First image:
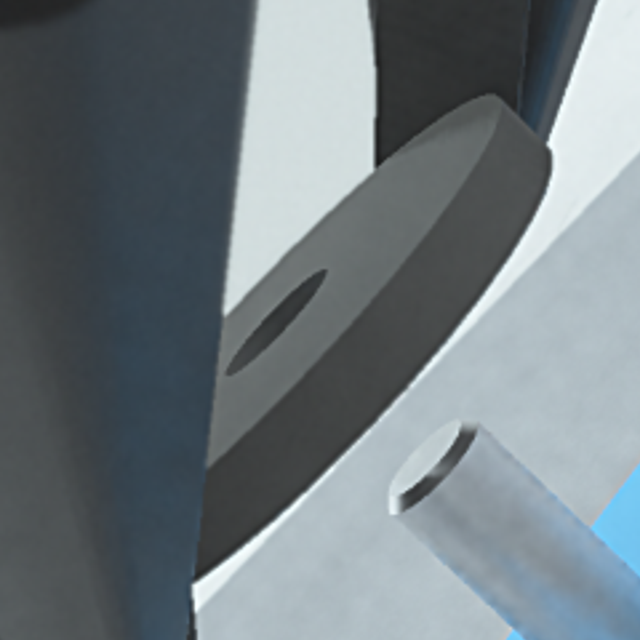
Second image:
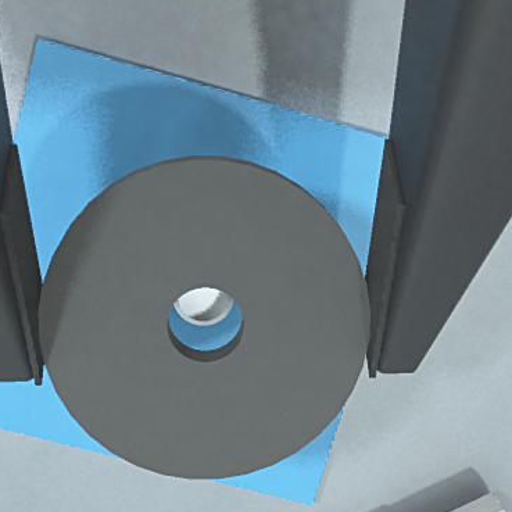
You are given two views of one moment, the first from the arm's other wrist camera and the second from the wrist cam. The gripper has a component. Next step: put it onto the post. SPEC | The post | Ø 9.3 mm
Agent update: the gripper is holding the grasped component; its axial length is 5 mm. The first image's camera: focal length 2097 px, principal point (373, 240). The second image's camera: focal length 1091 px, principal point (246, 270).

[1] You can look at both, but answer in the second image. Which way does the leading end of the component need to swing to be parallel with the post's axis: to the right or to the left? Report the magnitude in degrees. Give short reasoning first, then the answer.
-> Leading end at (205, 314)
10 mm back along its center line: (205, 334)
If it were straight, that would be at (205, 334)
The difference has a component of 0.3 px to the right
At about 7.56 px/mm, that's 0.3 / 7.56 = 0.0 mm
Its tail end leans asin(0.0 / 10) = 0° that way
Answer: 0°
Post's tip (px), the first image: (424, 458)
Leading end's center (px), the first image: (330, 373)
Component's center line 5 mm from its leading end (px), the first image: (280, 326)
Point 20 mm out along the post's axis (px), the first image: (226, 270)
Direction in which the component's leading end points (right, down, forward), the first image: [0.71, 0.68, 0.16]
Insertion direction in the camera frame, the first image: [0.71, 0.69, 0.16]
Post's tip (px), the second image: (203, 297)
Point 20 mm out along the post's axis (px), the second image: (203, 335)
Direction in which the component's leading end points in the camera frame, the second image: [-0.05, -0.23, 0.97]
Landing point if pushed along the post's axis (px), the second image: (204, 298)
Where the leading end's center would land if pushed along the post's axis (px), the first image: (422, 460)
